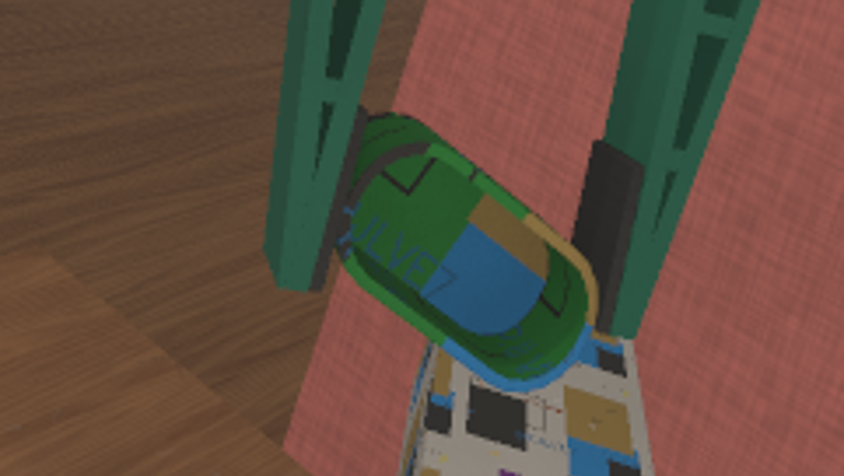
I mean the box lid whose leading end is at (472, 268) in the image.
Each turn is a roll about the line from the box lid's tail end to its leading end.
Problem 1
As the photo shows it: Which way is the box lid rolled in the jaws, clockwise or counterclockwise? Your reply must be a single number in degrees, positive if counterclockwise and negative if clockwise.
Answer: -25
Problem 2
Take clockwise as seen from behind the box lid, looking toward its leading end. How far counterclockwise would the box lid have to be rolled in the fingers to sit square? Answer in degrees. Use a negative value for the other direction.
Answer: -25
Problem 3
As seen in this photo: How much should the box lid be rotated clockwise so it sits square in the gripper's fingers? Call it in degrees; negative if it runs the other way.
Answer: -25
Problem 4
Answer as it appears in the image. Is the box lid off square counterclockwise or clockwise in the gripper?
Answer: clockwise
